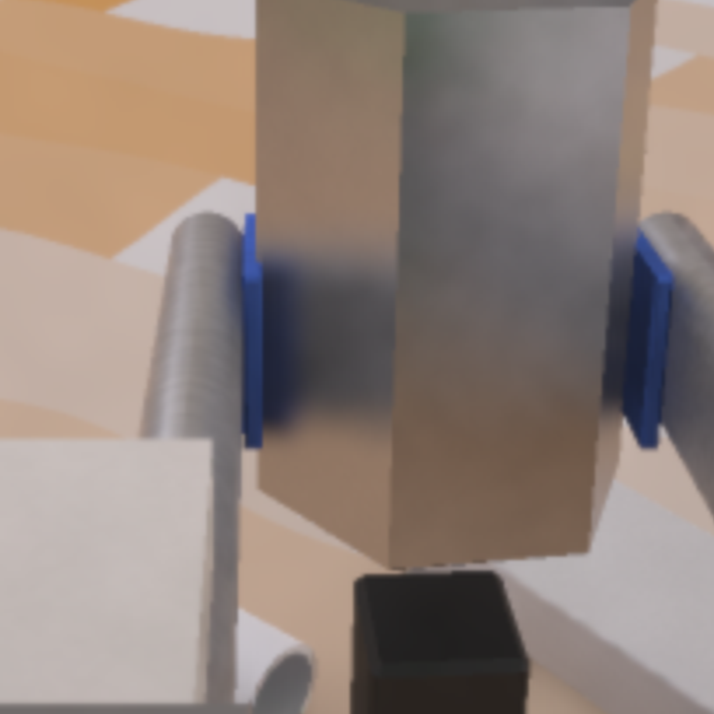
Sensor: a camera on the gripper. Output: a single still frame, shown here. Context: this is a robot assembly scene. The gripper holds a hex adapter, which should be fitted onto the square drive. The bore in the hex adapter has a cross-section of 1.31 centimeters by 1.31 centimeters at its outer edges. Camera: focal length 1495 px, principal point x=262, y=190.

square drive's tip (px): x=439, y=614
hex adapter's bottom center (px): x=441, y=477
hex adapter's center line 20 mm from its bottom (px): x=450, y=249
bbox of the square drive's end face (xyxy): [363, 569, 521, 663]
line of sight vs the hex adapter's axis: 61°
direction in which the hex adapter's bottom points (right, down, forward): [0.00, 0.95, 0.31]
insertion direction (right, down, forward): [0.00, 0.92, 0.39]
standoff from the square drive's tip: 9.6 mm
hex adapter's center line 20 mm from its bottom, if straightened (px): x=453, y=257
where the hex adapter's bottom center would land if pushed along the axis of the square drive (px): x=435, y=572
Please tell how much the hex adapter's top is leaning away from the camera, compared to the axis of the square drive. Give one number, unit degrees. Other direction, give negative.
+5
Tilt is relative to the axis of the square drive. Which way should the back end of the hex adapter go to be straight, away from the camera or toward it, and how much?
Toward the camera, 5 degrees.
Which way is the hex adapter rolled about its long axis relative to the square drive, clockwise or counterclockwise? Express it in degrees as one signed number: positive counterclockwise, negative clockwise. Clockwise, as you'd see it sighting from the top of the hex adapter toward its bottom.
+6
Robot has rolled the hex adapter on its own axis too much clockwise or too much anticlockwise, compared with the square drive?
anticlockwise
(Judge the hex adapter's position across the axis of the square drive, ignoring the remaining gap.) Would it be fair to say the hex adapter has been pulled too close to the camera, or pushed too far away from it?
pushed
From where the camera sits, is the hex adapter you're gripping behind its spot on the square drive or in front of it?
Behind
